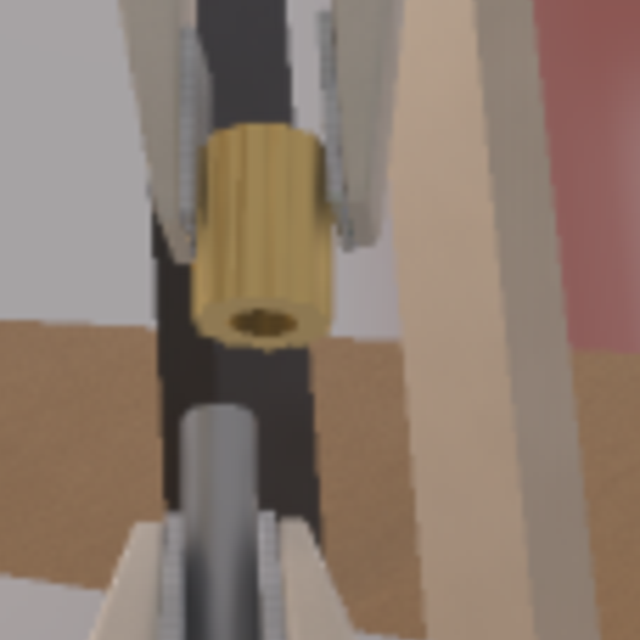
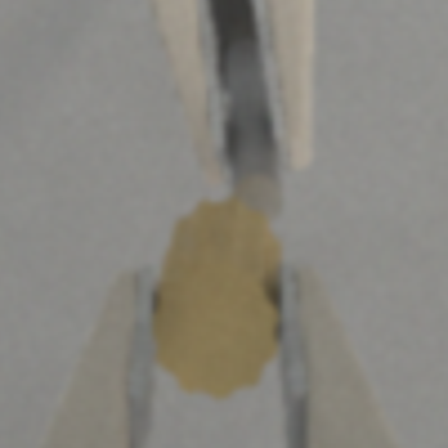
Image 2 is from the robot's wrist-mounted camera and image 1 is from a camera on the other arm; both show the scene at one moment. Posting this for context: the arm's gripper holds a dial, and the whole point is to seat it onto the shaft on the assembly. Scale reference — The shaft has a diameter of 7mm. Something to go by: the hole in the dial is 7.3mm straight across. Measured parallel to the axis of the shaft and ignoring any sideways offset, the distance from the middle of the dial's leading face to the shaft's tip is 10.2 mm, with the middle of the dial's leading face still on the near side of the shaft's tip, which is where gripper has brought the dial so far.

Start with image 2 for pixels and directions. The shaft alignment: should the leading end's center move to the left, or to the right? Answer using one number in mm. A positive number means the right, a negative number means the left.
4.5

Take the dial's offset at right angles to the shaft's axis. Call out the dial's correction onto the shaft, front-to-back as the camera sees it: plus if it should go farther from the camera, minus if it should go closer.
-2.1 mm

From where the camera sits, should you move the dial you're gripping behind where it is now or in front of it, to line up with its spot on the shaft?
In front

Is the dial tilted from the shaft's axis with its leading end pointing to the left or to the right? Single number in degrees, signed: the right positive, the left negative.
4

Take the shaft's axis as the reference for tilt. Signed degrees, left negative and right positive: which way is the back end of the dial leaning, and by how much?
-4°

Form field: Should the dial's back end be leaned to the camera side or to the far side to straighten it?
The back end should be leaned 5° to the far side.

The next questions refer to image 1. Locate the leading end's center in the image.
(263, 323)

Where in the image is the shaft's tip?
(218, 419)

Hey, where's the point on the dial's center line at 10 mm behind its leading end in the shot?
(264, 227)

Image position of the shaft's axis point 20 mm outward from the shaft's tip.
(215, 227)

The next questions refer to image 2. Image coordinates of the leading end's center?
(224, 258)

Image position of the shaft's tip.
(257, 200)

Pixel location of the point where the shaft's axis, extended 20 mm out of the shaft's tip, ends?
(262, 280)

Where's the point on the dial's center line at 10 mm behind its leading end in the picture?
(219, 294)

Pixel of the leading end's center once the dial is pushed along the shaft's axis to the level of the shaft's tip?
(223, 218)

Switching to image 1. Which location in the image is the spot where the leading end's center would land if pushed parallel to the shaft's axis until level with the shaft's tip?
(267, 425)
